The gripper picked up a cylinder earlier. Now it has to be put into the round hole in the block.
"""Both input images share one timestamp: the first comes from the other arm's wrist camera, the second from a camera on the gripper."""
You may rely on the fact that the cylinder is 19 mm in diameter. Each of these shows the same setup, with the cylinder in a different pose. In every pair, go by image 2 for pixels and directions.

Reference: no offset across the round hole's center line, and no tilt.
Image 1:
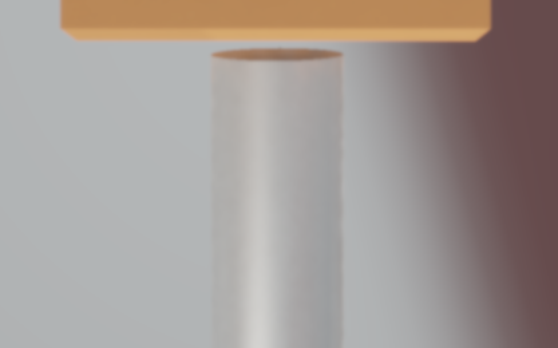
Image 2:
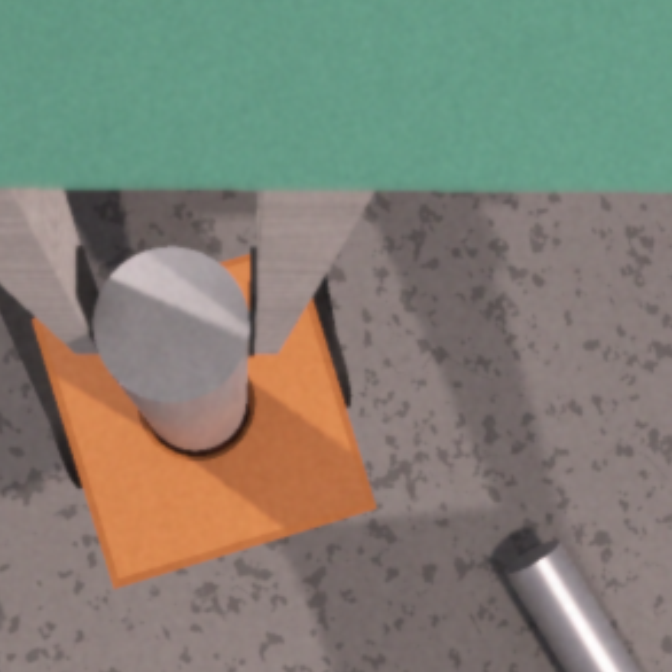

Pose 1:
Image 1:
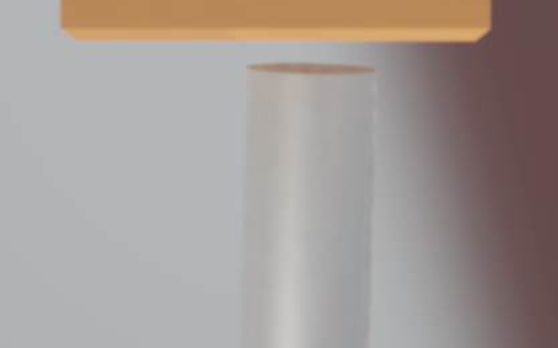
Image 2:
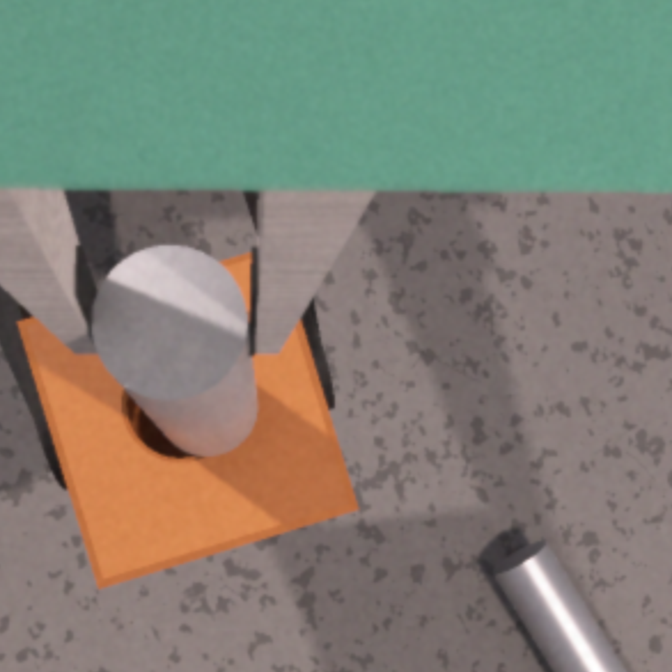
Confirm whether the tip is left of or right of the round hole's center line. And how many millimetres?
right, 5.4 mm
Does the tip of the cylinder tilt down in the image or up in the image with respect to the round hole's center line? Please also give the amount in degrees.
down, 1°
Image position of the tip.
x=207, y=405
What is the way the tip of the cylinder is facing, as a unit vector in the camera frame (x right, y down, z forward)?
[0.01, 0.04, 1.00]

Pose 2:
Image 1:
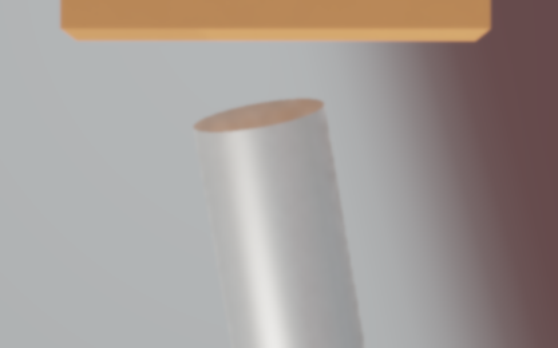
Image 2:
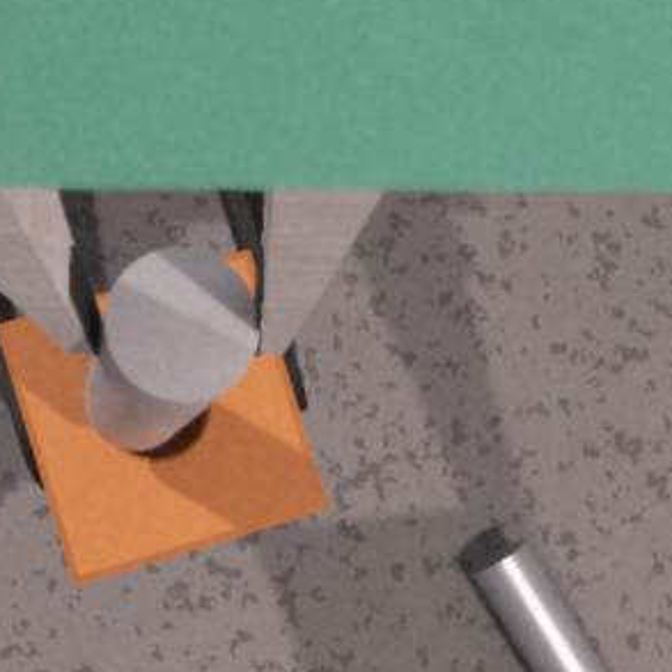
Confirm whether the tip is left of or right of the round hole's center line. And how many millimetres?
left, 2.6 mm
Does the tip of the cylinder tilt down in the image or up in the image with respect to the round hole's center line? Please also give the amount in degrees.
0°
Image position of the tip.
x=135, y=400
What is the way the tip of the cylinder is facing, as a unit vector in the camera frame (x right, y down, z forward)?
[-0.19, 0.02, 0.98]

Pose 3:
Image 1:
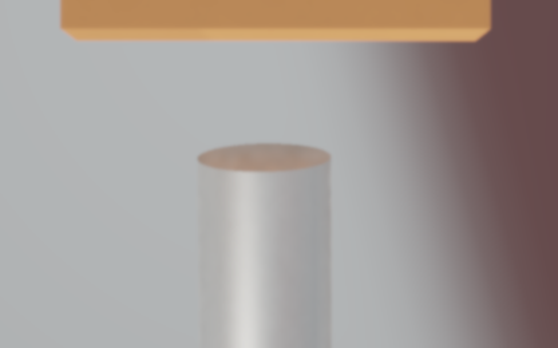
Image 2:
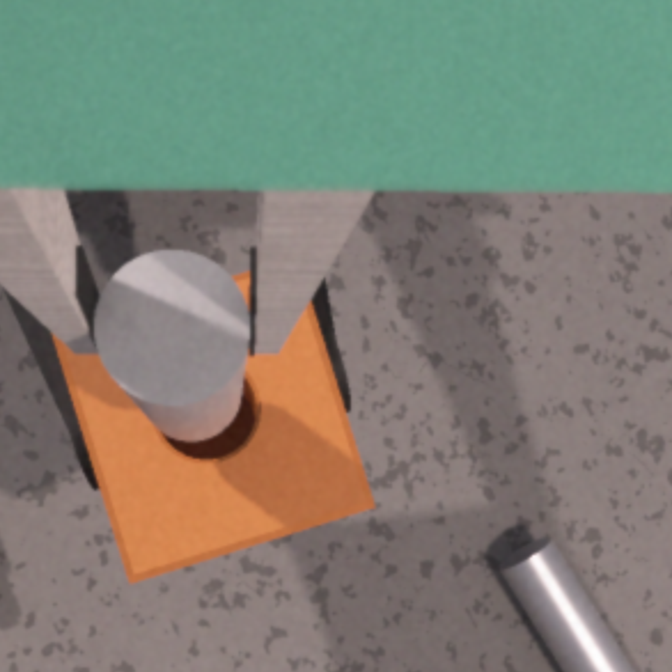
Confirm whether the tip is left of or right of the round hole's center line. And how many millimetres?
left, 2.2 mm
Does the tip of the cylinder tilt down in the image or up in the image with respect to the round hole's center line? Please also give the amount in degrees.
up, 2°
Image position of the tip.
x=191, y=390
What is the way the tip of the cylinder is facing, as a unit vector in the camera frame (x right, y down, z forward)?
[-0.04, -0.01, 1.00]

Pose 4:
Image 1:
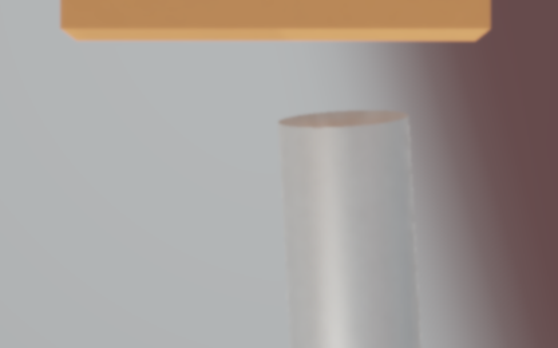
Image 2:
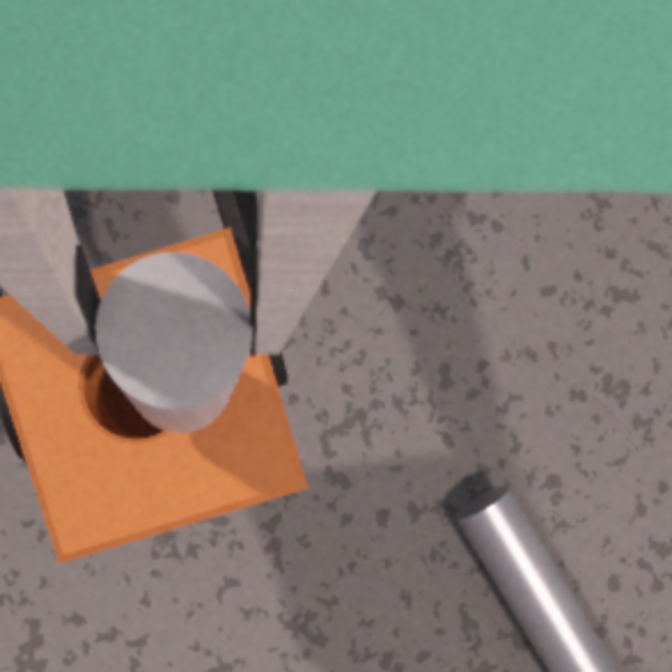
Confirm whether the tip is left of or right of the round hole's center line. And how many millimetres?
right, 9.8 mm
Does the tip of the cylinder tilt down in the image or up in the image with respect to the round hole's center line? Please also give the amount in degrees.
down, 3°
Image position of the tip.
x=180, y=382
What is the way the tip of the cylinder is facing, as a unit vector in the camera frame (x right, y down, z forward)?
[-0.06, -0.03, 1.00]
